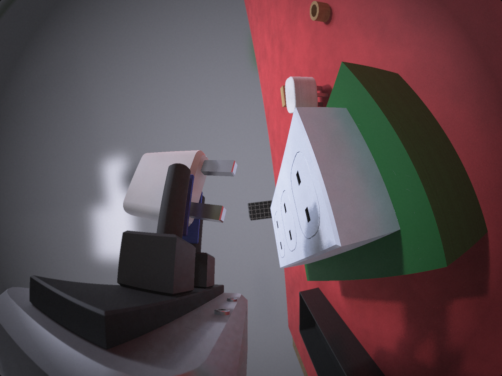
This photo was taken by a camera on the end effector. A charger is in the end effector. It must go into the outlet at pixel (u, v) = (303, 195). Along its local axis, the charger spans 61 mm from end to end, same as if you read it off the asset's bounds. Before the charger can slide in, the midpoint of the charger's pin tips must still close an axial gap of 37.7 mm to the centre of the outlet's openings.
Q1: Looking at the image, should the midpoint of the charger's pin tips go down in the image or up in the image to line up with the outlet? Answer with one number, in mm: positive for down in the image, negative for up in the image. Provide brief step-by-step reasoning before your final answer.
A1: Tip at [229, 190], outlet at [303, 195]
Gap along the axis ≈ 37.7 mm
Pushed straight in, it lands at [313, 180]
Its miss has a component of 13.4 px up in the image
Scale that way ≈ 2.01 px/mm
Offset = 13.4 / 2.01 = 6.7 mm
Final answer: 6.7

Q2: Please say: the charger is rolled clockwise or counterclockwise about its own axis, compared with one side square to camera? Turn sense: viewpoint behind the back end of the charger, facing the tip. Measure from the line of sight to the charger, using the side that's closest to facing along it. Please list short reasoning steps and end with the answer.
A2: Across its tip, its midline runs from [221, 221] to [236, 162]
Square to the camera, that would run from [227, 222] to [232, 157]
So it's rolled about 23° counterclockwise
Final answer: counterclockwise

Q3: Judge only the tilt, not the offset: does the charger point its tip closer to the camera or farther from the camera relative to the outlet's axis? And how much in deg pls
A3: closer, 21 deg

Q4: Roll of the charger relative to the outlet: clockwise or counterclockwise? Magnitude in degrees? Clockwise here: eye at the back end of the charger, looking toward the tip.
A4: clockwise, 1 deg

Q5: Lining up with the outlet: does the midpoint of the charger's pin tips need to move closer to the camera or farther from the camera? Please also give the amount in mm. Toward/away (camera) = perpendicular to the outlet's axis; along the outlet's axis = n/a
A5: farther, 17.4 mm

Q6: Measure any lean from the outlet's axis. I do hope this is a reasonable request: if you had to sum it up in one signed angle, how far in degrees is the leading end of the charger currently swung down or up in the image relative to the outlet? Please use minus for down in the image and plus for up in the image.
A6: -10°

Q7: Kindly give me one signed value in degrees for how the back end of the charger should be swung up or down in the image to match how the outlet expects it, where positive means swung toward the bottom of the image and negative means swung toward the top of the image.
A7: +10°
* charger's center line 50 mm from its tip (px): [149, 184]
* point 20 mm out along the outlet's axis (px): [266, 200]
